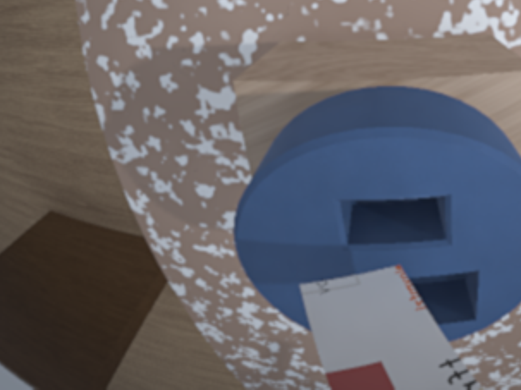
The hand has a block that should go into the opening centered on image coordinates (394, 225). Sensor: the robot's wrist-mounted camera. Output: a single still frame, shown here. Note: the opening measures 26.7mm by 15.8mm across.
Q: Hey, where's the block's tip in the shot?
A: [353, 291]

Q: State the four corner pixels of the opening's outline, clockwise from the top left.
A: [339, 203], [446, 198], [446, 242], [347, 247]

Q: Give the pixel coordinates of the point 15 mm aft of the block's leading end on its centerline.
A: [372, 335]

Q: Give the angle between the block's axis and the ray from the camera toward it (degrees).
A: 51

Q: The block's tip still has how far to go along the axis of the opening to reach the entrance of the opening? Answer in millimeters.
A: 13 mm

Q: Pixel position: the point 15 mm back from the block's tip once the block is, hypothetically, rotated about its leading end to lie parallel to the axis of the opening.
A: [350, 337]

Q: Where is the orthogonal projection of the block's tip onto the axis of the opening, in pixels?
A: [396, 259]

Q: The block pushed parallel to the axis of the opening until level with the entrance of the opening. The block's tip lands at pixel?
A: [355, 258]

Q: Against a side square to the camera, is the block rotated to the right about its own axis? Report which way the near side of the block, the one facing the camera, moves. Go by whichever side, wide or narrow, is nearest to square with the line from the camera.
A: Yes

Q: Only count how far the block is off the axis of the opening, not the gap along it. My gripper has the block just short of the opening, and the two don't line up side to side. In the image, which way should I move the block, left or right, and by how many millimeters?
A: Right, 10 mm

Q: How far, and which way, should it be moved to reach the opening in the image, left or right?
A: 10 mm right

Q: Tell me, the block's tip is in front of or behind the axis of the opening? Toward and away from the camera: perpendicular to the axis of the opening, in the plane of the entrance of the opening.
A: Behind

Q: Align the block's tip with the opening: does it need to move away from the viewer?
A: No

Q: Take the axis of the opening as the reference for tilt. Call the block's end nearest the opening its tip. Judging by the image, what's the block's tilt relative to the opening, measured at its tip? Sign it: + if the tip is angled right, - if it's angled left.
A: -18°

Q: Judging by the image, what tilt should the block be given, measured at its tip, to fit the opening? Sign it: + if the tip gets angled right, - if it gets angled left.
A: 18°

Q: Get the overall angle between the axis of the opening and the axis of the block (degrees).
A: 18
